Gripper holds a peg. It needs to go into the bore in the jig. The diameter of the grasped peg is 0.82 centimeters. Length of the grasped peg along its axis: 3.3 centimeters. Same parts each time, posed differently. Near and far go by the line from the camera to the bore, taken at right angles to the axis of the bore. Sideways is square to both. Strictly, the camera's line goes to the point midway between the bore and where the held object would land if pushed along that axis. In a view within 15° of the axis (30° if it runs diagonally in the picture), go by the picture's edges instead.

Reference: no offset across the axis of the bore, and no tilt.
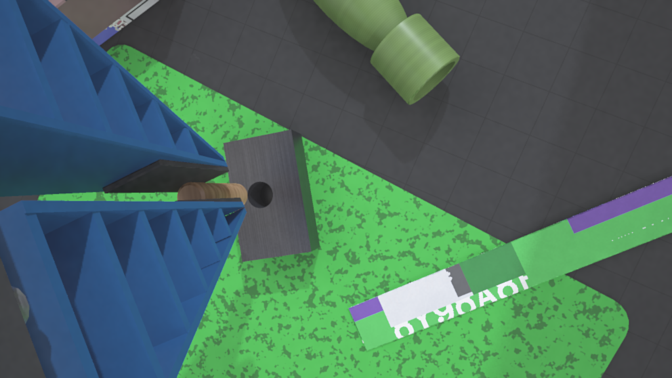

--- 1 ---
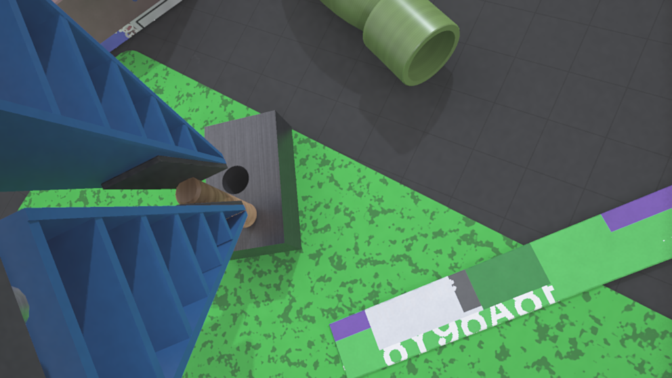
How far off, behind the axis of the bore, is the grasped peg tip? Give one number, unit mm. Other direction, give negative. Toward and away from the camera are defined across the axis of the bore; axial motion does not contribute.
-10
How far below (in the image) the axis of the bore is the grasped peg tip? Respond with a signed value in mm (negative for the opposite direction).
9
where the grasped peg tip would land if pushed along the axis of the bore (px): x=247, y=216
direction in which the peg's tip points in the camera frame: [0.33, 0.26, 0.91]

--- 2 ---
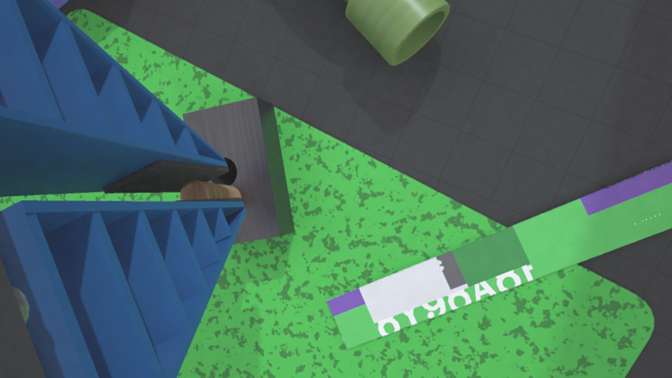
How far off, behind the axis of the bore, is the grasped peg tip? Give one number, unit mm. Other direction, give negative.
-2
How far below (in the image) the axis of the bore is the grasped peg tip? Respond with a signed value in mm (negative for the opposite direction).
9
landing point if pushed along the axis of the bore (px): x=230, y=198
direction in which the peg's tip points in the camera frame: [0.07, 0.04, 1.00]

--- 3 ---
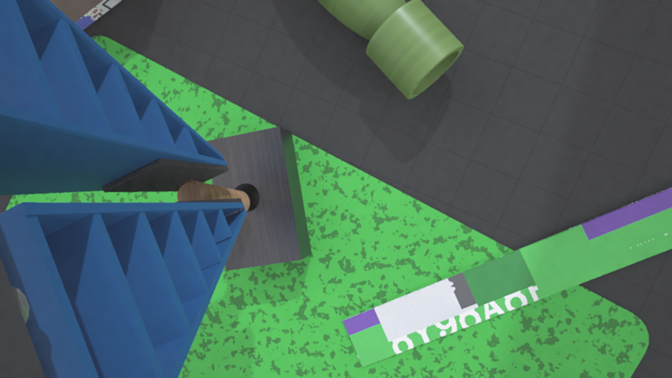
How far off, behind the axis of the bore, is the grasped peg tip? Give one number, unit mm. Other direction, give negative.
-1
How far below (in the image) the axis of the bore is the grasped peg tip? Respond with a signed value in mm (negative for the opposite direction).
2
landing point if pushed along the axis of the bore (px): x=248, y=202
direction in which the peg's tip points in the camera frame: [0.21, 0.10, 0.97]
